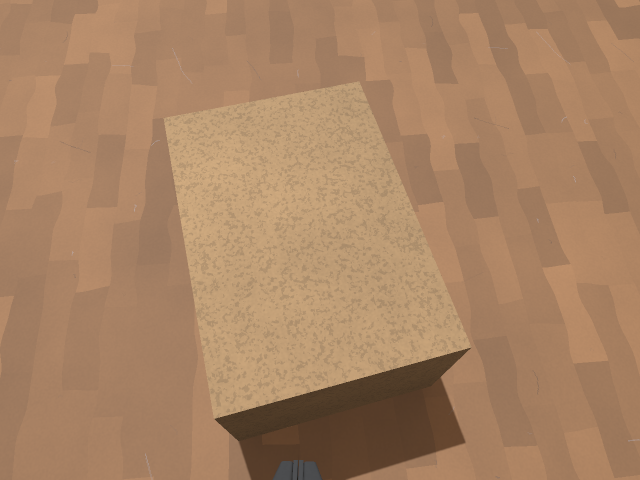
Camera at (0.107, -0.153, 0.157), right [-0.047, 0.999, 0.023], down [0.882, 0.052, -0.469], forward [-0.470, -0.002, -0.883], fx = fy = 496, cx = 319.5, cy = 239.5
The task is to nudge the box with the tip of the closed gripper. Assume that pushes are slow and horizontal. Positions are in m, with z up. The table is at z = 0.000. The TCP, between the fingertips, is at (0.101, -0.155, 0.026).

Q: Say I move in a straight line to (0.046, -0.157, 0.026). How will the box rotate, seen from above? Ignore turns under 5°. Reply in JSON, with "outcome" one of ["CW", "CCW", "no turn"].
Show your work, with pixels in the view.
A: The push goes from (298, 473) to (303, 266).
In the view, it goes mostly up.
The center of mass is at (300, 255). Projected to the push's height, it's at (300, 249).
The push's line passes through the center of mass.
Pushing up, through the center of mass, slides it with almost no turn.
Answer: {"outcome": "no turn"}

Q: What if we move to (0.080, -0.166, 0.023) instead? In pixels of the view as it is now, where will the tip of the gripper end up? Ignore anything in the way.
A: (263, 385)

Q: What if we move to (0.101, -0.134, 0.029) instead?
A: (389, 478)

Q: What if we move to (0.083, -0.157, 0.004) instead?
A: (297, 412)
